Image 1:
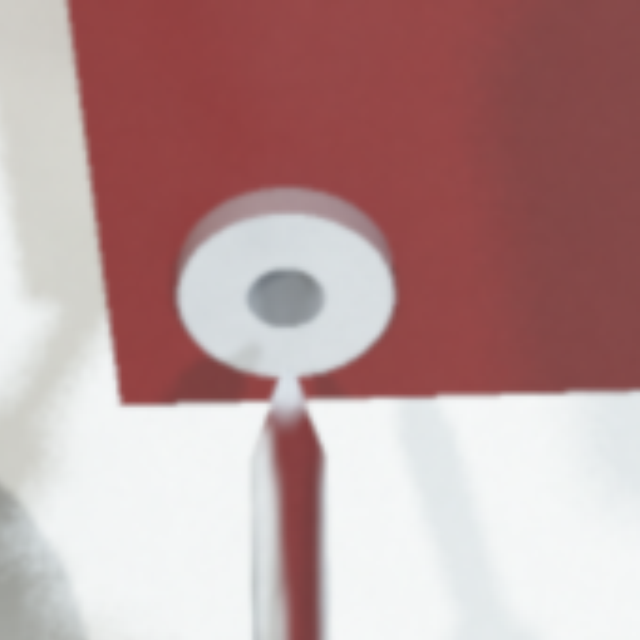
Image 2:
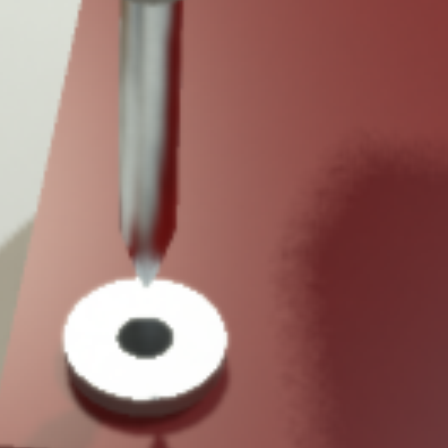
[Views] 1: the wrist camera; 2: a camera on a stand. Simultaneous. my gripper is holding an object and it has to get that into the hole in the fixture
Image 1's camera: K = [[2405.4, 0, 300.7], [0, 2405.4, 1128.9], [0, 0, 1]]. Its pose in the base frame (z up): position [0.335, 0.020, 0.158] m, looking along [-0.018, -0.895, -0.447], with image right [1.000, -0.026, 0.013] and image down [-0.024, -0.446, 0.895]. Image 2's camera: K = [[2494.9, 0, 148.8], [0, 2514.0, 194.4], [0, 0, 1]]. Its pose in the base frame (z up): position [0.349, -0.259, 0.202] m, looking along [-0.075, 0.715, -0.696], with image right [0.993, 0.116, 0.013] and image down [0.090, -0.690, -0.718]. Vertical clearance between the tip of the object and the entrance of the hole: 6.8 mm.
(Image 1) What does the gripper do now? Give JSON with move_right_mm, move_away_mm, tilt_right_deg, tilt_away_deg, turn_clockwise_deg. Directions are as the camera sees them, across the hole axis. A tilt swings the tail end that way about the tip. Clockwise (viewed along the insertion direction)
{"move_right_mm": 0.0, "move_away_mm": -0.1, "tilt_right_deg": 0, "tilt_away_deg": 0, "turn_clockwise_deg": 0}
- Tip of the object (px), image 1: (287, 373)
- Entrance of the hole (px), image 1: (286, 298)
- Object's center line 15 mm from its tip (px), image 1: (290, 547)
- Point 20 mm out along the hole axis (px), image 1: (289, 525)
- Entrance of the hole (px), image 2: (145, 337)
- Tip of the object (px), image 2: (146, 286)
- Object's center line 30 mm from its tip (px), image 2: (151, 29)
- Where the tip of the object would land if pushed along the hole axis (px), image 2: (145, 337)
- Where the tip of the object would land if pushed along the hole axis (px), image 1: (286, 299)

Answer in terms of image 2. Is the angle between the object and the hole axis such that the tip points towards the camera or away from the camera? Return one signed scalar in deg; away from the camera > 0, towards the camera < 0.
0
